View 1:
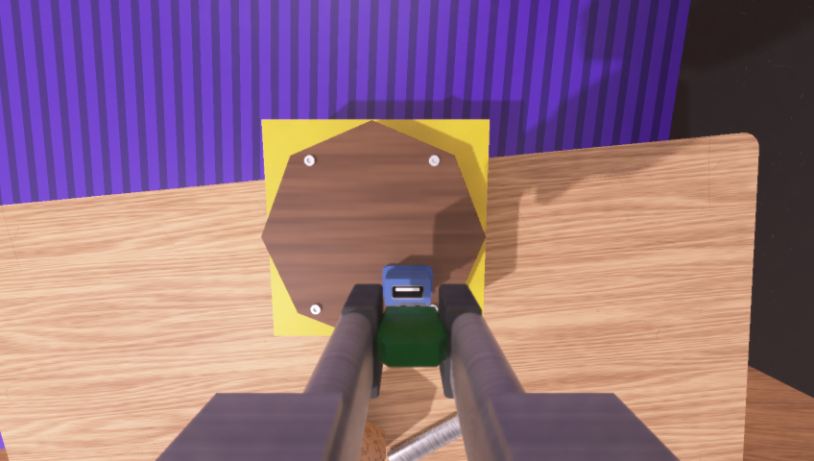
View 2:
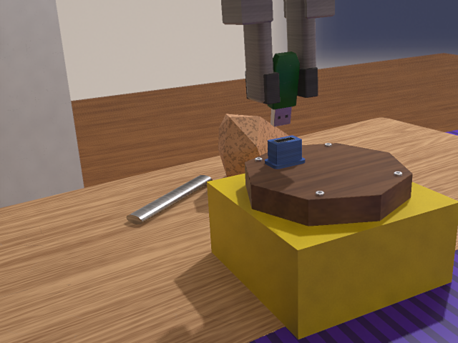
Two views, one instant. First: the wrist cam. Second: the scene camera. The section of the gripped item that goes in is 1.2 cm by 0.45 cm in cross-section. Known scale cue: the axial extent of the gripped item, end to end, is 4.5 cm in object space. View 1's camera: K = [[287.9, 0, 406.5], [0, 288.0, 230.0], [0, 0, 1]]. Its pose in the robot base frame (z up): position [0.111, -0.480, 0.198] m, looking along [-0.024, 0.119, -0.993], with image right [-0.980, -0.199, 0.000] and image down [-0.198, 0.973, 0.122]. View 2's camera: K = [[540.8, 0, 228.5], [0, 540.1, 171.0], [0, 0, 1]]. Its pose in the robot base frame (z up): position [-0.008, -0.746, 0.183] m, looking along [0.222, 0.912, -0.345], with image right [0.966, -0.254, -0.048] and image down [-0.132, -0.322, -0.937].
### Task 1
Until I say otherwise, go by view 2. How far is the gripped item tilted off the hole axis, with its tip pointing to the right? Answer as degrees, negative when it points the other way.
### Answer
-5
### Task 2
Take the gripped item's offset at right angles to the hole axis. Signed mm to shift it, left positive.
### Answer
-2 mm
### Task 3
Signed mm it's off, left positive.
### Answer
2 mm
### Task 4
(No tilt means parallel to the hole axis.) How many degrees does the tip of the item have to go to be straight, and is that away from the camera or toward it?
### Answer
8°, toward the camera
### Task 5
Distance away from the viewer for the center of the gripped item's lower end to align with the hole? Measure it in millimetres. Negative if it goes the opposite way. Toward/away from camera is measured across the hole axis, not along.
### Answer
-2
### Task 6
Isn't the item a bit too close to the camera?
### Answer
No
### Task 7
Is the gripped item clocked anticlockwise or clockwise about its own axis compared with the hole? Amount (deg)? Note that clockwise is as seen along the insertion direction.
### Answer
0°
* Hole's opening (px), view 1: (407, 292)
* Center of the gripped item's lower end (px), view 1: (410, 308)
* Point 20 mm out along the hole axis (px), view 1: (407, 311)
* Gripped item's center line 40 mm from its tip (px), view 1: (411, 348)
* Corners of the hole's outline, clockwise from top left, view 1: (392, 286), (423, 286), (423, 298), (392, 298)
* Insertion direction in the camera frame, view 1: [0.00, -0.12, 0.99]
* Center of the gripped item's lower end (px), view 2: (280, 124)
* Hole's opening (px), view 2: (284, 139)
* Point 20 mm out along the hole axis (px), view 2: (284, 108)
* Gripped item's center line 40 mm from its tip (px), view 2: (285, 61)
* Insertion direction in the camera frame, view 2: [0.05, 0.94, 0.34]
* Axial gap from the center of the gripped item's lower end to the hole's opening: 10 mm
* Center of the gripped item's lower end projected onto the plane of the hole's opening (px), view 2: (280, 138)
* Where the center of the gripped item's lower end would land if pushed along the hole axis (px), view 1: (410, 299)
